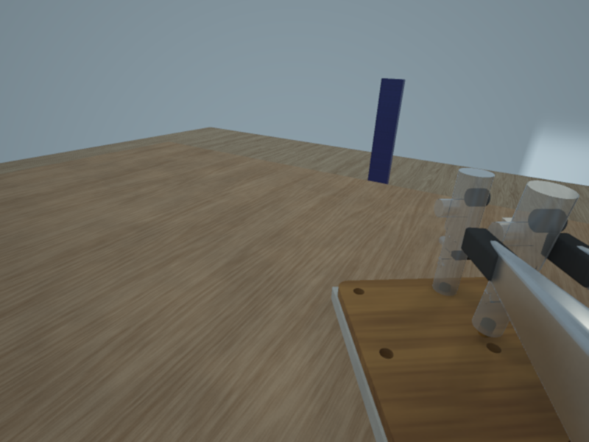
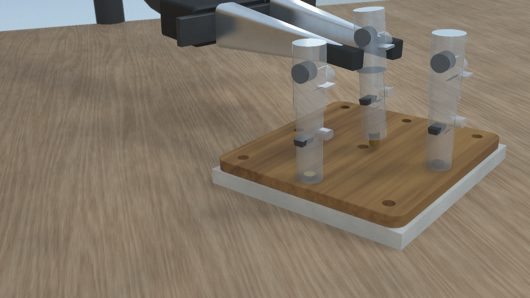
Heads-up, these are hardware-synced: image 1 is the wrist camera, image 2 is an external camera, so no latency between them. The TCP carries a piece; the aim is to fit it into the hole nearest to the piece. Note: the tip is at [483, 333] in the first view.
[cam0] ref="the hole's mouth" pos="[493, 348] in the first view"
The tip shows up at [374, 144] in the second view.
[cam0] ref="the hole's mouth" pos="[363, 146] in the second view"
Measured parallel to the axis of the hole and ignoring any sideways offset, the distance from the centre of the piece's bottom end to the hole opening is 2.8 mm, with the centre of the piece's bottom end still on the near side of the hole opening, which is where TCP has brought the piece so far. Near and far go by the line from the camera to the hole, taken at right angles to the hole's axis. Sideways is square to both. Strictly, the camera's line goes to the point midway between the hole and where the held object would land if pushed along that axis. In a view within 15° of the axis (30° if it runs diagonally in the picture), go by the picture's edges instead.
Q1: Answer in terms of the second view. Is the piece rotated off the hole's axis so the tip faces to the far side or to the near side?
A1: Near side

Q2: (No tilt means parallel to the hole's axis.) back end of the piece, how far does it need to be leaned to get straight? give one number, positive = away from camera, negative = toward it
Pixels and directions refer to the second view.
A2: -2°

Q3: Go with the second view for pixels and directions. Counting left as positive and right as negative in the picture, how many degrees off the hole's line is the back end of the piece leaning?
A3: 5°

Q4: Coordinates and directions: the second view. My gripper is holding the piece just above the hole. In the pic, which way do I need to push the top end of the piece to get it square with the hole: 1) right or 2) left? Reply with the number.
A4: 1

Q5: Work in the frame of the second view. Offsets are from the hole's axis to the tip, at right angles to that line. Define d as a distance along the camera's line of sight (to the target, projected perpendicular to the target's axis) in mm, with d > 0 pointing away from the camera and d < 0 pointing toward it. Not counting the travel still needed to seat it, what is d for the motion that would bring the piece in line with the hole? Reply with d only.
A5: 2.8
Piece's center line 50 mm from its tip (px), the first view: [517, 261]
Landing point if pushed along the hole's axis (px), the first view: [482, 337]
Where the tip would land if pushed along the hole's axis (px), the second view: [374, 148]
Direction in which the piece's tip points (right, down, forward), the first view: [-0.05, 0.87, 0.50]
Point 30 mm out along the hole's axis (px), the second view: [364, 104]
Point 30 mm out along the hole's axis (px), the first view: [510, 303]
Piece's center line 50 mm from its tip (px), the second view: [371, 70]
